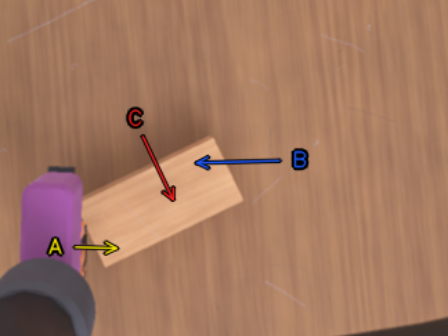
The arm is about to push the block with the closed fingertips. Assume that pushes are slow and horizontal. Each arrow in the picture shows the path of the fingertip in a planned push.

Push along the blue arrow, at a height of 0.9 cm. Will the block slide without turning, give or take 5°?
No
